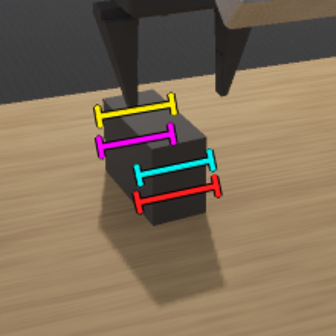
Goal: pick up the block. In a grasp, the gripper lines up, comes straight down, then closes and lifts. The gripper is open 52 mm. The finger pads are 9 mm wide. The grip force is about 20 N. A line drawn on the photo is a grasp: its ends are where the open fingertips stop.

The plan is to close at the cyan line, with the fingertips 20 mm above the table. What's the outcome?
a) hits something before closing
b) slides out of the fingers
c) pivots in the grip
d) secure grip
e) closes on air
a
